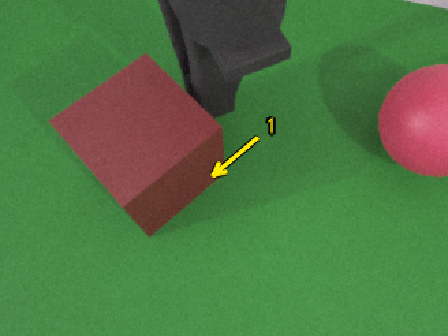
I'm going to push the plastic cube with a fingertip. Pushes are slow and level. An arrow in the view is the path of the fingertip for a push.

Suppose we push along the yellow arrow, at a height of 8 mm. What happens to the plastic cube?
It slides, and turns clockwise by about 20° (seen from above).
